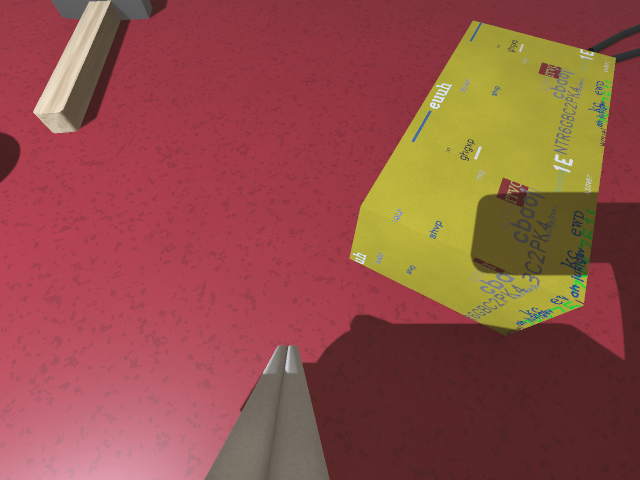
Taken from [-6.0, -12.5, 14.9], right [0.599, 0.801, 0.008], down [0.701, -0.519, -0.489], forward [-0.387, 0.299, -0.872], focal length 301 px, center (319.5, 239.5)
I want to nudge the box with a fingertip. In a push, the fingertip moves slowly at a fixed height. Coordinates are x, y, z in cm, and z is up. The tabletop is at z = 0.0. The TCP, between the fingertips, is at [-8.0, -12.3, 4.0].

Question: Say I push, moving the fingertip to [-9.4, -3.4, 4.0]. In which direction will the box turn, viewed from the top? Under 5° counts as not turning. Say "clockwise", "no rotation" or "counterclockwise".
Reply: no rotation
